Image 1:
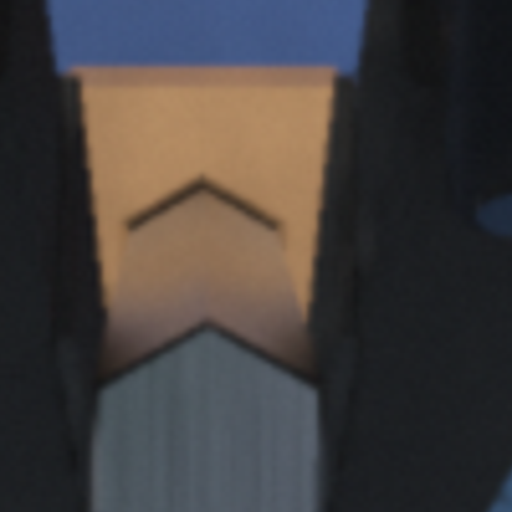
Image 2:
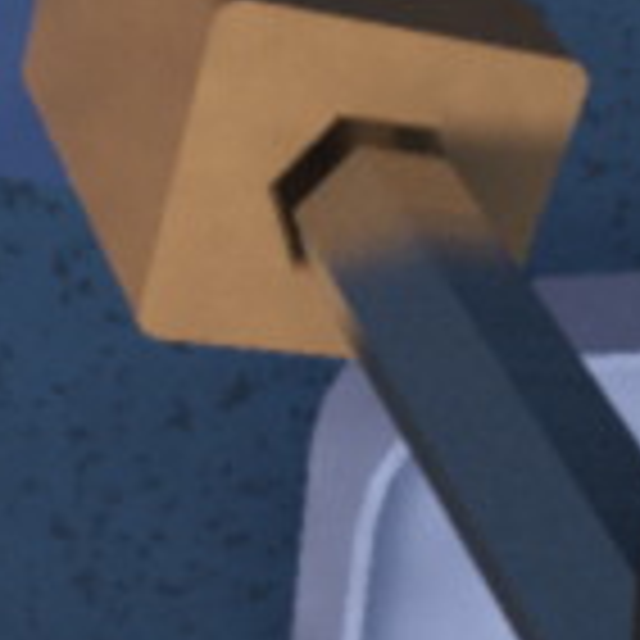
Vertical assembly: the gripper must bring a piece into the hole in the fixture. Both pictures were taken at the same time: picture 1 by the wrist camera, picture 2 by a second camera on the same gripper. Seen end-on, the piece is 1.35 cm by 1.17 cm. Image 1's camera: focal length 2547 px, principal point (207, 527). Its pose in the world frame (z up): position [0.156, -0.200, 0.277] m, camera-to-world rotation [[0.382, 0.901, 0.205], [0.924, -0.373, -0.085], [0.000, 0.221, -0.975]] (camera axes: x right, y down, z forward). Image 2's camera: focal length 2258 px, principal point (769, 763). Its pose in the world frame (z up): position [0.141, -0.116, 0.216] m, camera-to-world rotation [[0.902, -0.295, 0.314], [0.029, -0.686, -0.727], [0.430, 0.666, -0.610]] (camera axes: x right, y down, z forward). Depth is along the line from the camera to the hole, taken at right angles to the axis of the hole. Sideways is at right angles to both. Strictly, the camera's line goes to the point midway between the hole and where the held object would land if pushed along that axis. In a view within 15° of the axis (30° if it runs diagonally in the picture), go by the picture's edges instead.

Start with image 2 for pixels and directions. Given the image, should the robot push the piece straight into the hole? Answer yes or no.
Yes. It's lined up and straight, so push it straight in.
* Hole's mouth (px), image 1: (202, 270)
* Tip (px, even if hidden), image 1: (203, 274)
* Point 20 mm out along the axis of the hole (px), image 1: (201, 303)
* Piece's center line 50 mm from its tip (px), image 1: (206, 374)
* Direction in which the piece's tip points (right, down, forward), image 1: [-0.01, -0.22, 0.98]
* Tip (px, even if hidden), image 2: (378, 221)
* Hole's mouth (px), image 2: (365, 200)
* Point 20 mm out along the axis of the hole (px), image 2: (458, 350)
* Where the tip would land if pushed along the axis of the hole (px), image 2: (365, 199)
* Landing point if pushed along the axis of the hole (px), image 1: (203, 269)
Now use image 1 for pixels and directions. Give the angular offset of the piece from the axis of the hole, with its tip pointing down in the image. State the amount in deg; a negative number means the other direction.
+0.3
